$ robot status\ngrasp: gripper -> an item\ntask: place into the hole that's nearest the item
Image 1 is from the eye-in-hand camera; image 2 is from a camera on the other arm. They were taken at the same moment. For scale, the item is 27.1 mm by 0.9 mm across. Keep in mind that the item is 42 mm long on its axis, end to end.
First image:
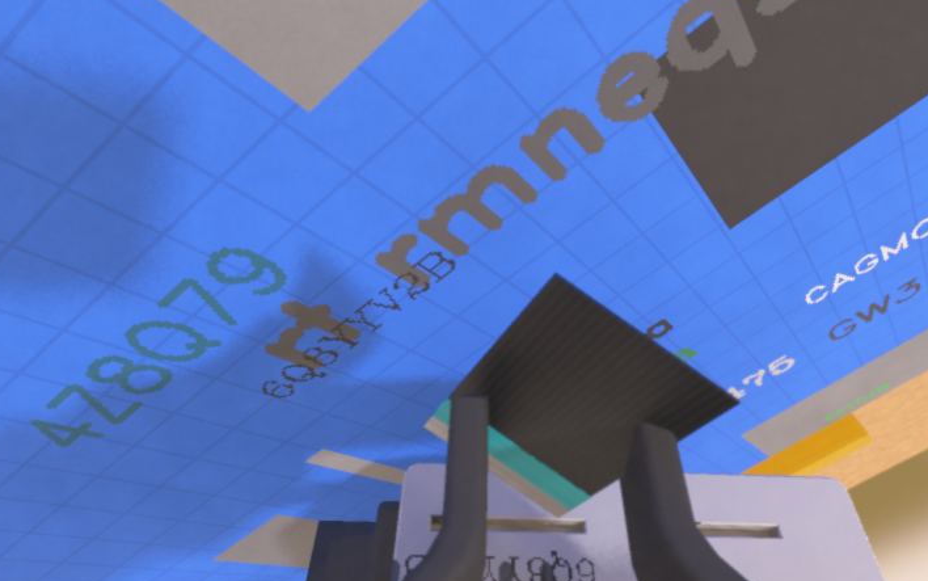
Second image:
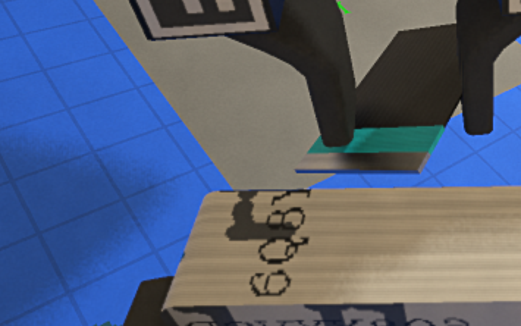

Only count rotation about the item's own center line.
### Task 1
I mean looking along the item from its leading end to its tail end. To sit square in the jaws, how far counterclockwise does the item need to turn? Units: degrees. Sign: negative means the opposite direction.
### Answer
-23
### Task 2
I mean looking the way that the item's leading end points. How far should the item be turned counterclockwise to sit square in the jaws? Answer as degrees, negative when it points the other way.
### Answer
23
